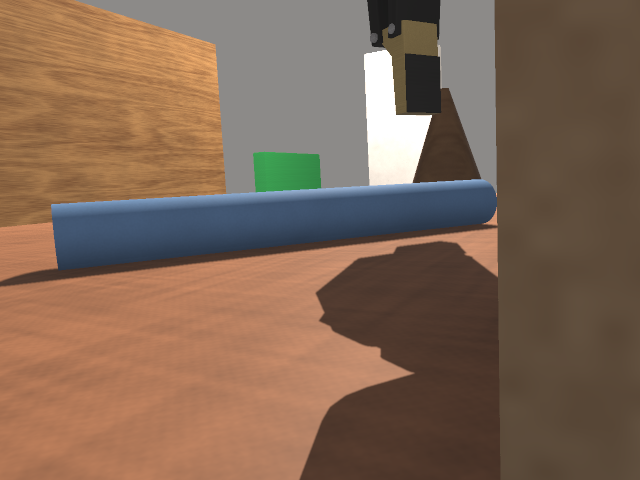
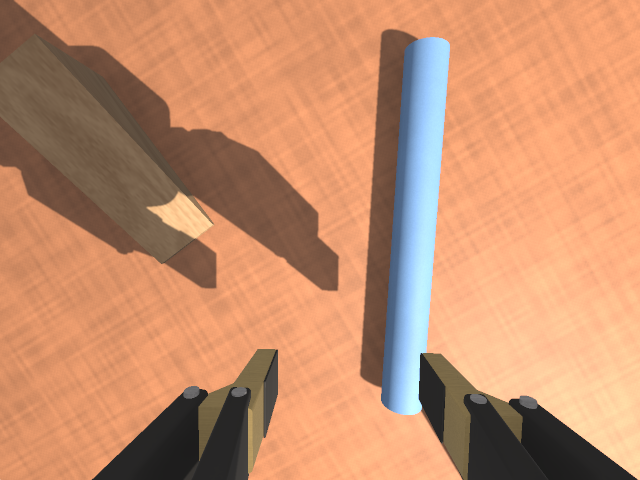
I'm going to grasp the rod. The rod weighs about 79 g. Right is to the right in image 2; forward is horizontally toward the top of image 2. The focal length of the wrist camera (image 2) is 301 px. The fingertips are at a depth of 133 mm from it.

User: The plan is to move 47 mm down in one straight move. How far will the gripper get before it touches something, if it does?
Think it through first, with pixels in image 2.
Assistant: Path of the gripper's tip: [348, 374] to [342, 333]
Height above the table: 57 mm to 10 mm
After 34 mm, a finger hits the rod at [412, 326].
Answer: About 34 mm
